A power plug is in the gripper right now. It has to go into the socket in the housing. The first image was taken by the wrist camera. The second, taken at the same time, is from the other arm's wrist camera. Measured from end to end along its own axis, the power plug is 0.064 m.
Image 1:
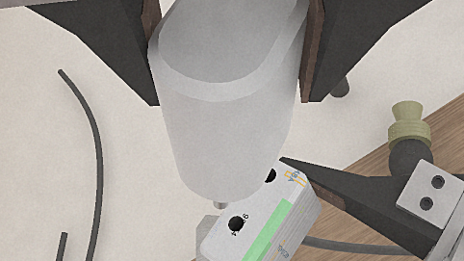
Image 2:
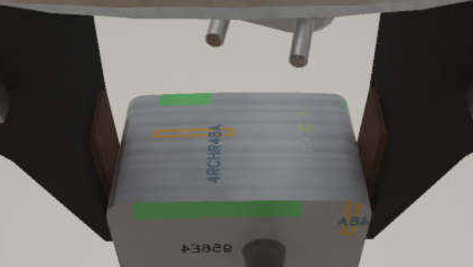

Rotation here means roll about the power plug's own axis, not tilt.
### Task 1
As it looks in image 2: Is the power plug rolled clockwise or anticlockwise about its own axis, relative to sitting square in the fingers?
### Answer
anticlockwise
